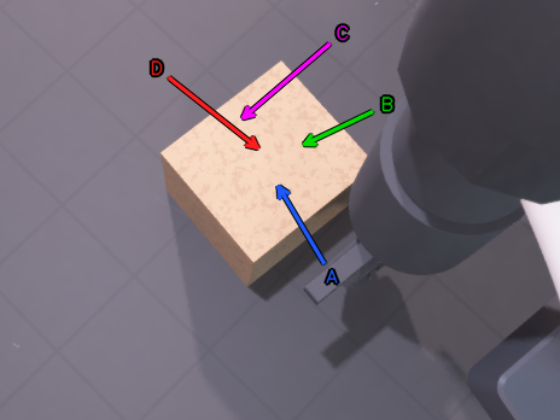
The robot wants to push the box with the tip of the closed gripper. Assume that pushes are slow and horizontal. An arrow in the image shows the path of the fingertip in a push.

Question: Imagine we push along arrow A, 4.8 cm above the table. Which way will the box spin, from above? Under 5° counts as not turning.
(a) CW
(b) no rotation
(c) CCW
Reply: b
